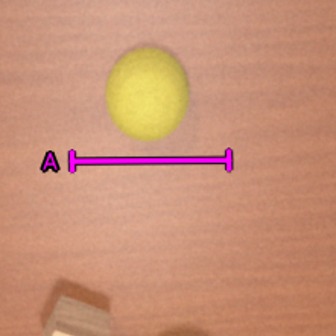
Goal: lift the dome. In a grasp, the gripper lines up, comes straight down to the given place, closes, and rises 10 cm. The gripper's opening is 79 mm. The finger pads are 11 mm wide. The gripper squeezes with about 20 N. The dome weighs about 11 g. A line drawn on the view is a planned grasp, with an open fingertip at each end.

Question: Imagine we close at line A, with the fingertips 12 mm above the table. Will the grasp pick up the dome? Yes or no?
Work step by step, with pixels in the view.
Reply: Open fingertips: (72, 161) and (229, 160)
Way in: clear.
Between the pads: nothing. They close 5 mm to the side of it.
Answer: No
